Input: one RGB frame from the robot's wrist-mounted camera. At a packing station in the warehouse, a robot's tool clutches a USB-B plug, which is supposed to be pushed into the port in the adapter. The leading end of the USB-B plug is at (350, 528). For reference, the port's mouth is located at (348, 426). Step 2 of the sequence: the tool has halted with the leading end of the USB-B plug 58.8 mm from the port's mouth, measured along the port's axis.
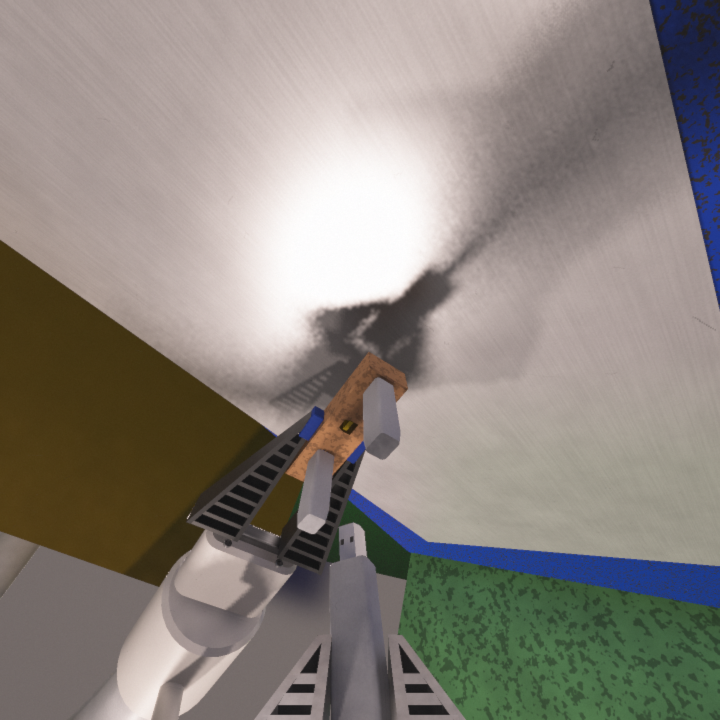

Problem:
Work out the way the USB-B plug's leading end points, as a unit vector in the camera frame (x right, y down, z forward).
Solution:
[-0.09, -0.57, 0.82]
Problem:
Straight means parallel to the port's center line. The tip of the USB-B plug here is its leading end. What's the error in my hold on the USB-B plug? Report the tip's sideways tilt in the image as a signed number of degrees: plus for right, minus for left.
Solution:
-6°
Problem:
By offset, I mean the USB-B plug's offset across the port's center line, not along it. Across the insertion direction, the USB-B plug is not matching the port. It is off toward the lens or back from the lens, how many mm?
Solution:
Toward the lens, 1.4 mm.
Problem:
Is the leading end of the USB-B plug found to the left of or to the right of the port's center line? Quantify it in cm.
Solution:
Right, 0.29 cm
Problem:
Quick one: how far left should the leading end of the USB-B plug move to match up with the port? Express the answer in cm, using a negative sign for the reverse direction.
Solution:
0.29
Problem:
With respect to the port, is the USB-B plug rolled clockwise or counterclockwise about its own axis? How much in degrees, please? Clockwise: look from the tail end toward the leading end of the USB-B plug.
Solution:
Clockwise, 34°
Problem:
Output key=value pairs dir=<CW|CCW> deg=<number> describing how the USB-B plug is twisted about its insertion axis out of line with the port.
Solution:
dir=CW deg=34
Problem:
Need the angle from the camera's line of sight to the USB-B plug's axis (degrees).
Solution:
62°
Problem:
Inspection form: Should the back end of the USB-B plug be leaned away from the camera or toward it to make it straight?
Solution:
The back end should be leaned 8° toward the camera.
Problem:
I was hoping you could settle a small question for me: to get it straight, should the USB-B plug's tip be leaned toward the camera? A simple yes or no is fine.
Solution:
No
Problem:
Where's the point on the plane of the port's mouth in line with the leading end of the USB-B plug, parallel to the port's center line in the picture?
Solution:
(353, 424)
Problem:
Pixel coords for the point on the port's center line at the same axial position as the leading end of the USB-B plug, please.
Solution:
(341, 531)
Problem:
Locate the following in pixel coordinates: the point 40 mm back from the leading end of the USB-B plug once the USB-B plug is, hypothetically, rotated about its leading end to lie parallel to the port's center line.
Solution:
(344, 676)
